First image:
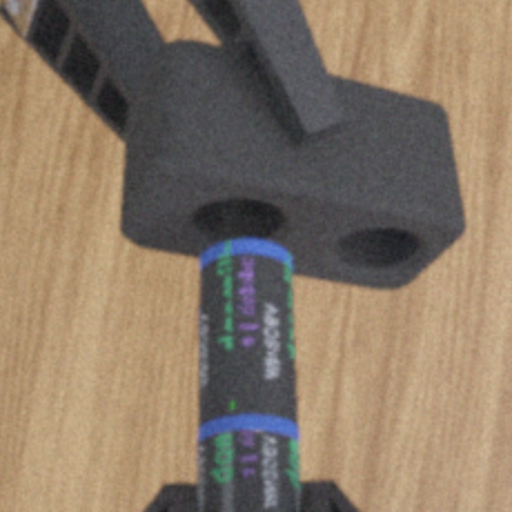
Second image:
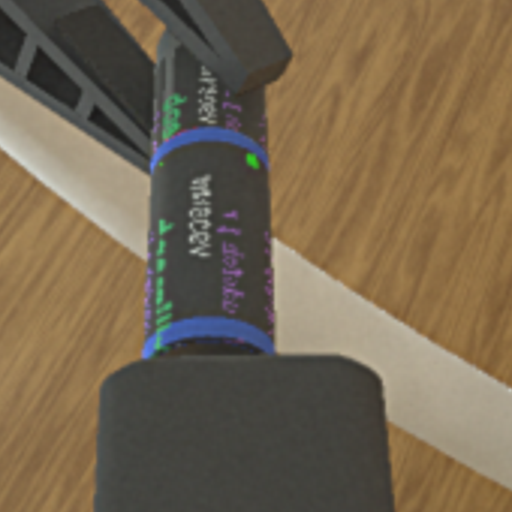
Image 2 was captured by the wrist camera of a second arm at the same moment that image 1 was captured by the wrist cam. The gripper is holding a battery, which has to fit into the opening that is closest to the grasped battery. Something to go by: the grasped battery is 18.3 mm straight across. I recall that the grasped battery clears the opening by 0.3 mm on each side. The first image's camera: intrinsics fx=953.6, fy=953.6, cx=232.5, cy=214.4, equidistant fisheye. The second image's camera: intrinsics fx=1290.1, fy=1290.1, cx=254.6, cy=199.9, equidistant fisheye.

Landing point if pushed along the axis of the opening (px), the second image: x=210, y=442

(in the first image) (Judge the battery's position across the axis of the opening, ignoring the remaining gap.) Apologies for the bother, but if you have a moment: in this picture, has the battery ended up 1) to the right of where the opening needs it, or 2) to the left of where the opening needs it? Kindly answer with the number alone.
1

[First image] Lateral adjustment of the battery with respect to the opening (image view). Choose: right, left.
Left
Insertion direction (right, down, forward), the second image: [0.02, 0.75, -0.66]
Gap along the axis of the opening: 10.5 mm
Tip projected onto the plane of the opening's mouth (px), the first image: x=244, y=216
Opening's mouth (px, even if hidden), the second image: x=246, y=443
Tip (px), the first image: x=245, y=261

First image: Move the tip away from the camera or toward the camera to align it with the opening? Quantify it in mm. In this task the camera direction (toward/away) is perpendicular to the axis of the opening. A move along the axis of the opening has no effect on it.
Away, 4.5 mm

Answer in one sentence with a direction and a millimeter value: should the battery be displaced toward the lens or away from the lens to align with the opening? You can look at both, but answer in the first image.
It should be displaced 4.5 mm away from the lens.
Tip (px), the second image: x=209, y=376

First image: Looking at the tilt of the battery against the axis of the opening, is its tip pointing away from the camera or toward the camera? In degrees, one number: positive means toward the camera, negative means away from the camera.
0
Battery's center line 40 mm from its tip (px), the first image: x=248, y=456
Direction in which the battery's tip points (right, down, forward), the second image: [0.02, 0.75, -0.66]
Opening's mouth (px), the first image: x=237, y=228

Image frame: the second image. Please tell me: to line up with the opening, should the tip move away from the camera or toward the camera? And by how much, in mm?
Away, 0.3 mm
